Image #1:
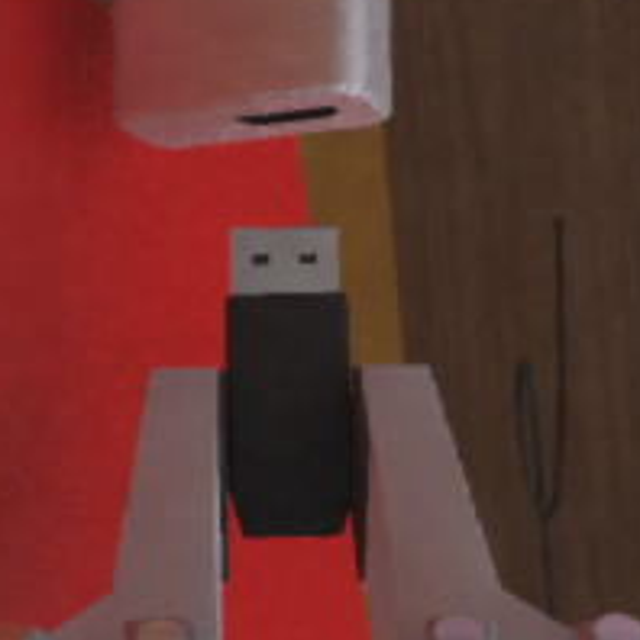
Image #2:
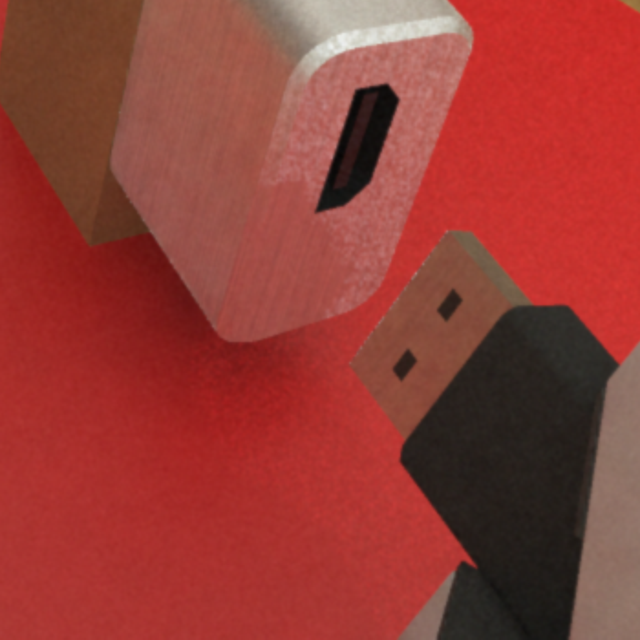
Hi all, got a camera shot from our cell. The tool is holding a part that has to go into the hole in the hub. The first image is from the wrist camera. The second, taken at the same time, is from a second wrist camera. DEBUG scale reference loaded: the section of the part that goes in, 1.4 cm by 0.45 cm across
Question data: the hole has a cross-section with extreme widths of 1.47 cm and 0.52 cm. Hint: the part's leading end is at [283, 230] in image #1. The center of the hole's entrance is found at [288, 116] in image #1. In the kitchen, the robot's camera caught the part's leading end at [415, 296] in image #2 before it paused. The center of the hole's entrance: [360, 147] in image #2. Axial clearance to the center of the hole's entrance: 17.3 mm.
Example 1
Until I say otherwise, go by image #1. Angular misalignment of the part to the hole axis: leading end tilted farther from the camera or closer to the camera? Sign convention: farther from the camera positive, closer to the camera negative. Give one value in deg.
0
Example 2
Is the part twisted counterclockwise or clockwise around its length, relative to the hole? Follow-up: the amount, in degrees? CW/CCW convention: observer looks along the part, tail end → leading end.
22° clockwise
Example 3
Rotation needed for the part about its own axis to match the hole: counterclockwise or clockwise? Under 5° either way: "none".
counterclockwise
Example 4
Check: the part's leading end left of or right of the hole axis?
left
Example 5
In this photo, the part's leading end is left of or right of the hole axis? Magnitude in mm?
0.9 mm left
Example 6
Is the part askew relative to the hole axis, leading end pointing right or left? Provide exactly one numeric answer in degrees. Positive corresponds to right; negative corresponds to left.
-1
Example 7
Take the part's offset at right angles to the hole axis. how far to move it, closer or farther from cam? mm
farther, 5.6 mm
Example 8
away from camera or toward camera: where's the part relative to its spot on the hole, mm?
toward camera, 5.6 mm
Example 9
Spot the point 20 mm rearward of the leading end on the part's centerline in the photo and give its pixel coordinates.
[287, 380]
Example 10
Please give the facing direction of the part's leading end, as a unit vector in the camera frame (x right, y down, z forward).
[-0.02, -0.99, 0.14]
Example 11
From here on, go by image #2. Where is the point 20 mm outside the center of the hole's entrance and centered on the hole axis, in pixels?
[487, 310]
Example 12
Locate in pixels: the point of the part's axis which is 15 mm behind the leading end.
[528, 436]
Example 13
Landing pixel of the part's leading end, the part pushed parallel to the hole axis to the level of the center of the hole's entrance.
[306, 150]
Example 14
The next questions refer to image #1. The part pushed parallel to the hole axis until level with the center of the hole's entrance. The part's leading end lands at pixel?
[281, 104]
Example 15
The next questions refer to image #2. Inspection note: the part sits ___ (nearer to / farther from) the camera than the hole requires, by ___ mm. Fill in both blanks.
Nearer to, 4.3 mm
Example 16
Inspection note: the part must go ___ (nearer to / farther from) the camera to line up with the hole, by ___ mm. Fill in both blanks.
Farther from, 4.3 mm
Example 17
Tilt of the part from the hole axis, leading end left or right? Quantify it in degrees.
1° left
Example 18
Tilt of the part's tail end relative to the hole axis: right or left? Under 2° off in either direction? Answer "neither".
neither
